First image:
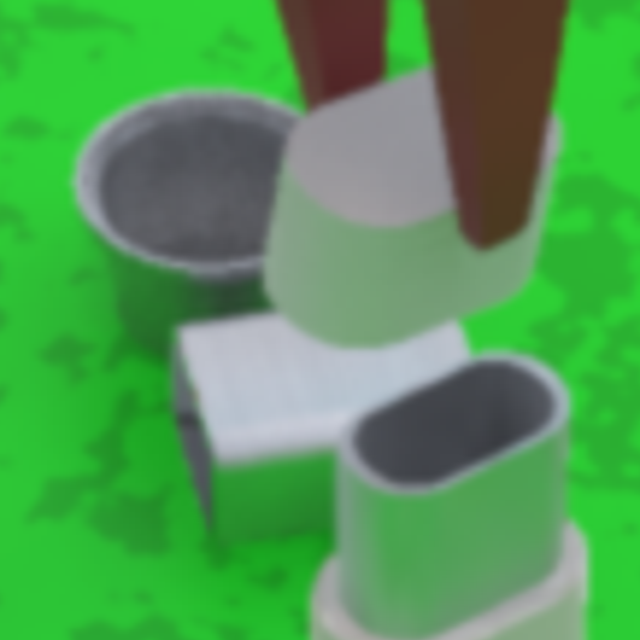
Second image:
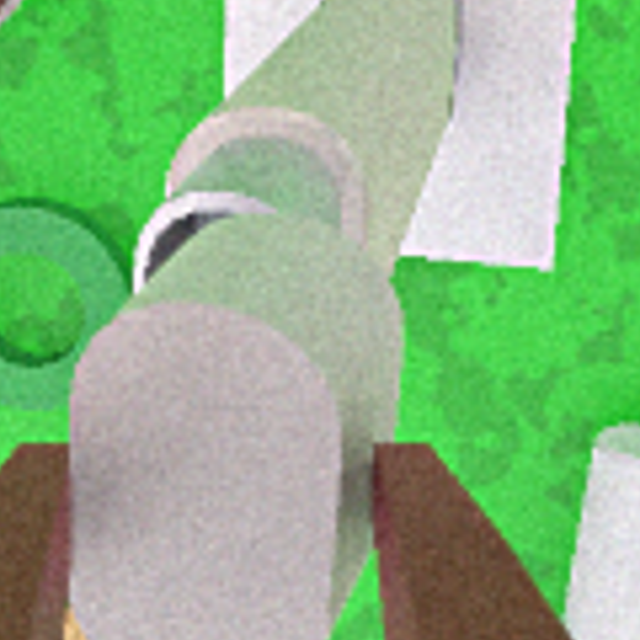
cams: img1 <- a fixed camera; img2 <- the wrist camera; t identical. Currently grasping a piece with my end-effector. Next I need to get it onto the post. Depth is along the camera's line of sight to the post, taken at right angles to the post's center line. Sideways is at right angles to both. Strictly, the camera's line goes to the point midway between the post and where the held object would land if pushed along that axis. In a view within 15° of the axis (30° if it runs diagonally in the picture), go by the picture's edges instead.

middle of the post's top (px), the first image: (454, 422)
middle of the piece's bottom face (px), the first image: (398, 269)
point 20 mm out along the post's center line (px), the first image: (459, 257)
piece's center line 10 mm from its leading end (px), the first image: (414, 188)
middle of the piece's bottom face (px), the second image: (276, 403)
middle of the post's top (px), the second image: (217, 343)
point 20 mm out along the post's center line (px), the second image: (153, 447)
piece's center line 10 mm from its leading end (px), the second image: (228, 472)
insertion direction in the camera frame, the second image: [0.19, -0.29, 0.94]
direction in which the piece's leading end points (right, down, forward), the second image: [0.30, -0.35, 0.89]
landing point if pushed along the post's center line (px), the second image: (310, 331)
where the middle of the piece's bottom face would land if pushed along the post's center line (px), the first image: (396, 388)
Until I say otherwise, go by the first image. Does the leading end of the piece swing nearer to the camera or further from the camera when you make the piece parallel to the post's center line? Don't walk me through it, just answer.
nearer
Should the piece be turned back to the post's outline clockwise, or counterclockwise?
counterclockwise
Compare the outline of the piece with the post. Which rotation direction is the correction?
Counterclockwise
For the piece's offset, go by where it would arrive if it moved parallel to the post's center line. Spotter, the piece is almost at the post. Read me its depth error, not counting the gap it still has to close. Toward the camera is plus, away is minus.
-4.2 mm
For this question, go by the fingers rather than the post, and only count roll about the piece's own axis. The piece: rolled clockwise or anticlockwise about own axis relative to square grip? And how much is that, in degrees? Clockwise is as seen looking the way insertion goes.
3.0° clockwise
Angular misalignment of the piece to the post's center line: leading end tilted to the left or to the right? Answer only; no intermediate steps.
left
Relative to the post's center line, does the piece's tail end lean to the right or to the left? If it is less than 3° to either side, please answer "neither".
right
